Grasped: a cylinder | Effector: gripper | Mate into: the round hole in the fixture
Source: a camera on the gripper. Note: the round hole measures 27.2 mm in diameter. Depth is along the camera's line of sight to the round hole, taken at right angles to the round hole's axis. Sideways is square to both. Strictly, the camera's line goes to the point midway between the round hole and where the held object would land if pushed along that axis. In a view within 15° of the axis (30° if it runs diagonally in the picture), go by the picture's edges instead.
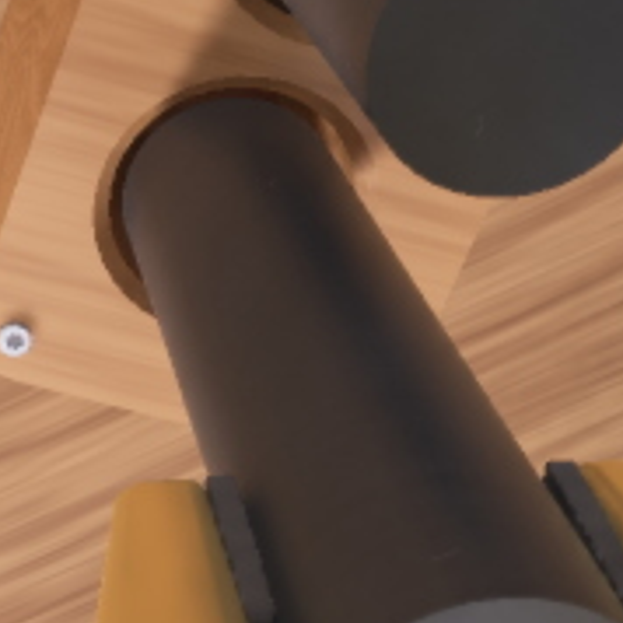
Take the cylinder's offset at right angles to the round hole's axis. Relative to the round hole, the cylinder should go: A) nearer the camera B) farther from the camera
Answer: B

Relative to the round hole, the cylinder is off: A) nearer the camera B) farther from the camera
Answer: A

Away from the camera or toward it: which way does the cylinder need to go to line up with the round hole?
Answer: away
